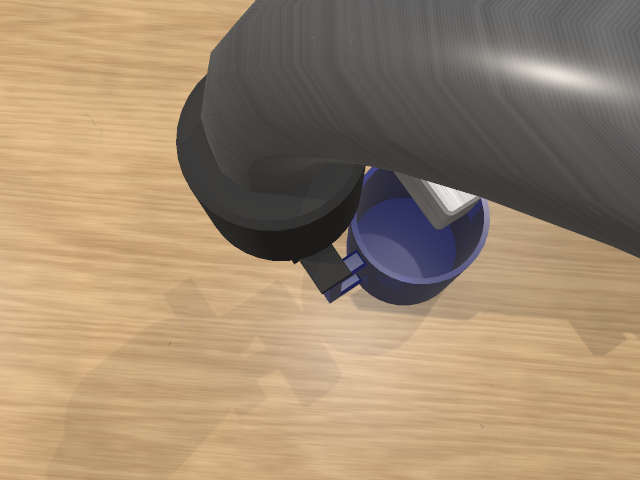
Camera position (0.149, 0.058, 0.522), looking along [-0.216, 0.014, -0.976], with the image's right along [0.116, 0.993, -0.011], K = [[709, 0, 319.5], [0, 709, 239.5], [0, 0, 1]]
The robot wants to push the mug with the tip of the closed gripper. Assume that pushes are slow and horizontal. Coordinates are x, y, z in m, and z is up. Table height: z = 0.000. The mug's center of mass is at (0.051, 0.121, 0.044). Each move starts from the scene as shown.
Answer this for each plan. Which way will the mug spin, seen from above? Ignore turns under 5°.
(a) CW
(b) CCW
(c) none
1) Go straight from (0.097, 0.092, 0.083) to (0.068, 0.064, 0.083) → a
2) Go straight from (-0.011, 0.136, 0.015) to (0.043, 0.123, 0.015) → c
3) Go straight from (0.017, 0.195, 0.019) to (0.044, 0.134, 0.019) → c
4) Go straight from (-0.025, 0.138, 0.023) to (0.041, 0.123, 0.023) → c
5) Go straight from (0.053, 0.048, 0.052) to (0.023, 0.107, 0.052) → a
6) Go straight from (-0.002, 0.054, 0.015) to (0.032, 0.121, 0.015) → a
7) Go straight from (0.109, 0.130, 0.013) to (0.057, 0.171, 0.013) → b
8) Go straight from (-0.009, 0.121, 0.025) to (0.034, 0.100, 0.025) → b
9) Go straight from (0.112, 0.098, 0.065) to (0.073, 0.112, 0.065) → c
